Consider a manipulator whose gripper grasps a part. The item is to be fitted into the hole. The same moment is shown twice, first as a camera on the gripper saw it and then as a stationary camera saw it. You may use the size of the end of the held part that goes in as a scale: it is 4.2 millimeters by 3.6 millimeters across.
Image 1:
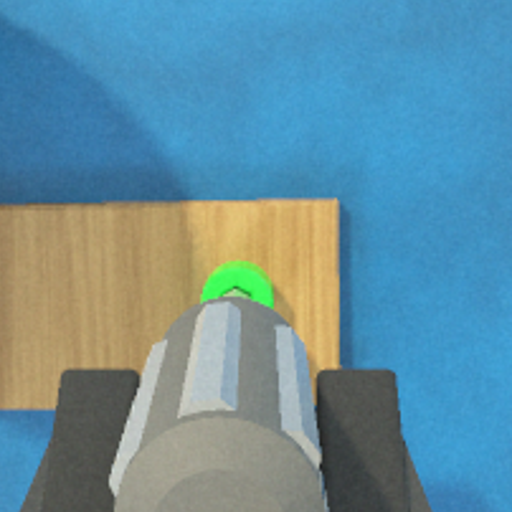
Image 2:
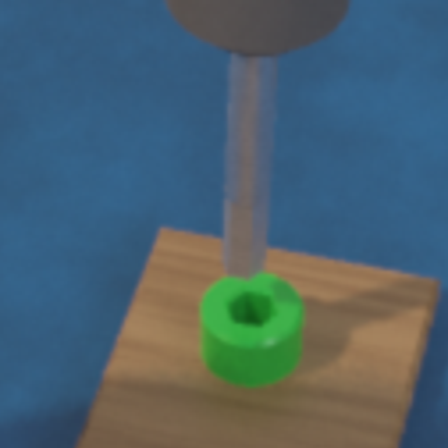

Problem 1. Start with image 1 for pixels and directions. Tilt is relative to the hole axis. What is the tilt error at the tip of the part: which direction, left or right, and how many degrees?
Left, 2°

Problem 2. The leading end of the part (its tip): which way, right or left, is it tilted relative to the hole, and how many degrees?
Left, 2°
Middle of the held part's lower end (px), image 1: (235, 304)
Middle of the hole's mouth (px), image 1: (236, 303)
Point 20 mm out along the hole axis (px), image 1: (229, 336)
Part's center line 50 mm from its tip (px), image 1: (227, 413)
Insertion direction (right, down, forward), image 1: [0.04, -0.10, 0.99]
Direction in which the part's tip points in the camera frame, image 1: [0.01, -0.12, 0.99]
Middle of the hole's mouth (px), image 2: (252, 306)
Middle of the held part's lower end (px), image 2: (243, 267)
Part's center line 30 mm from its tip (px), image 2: (256, 24)
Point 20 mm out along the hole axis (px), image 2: (256, 156)
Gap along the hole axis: 5 mm
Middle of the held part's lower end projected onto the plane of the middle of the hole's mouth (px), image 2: (242, 304)
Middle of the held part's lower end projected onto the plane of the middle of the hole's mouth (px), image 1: (236, 296)

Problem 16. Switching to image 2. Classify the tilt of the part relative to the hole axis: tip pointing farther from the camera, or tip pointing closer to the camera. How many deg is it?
Closer, 1 degree
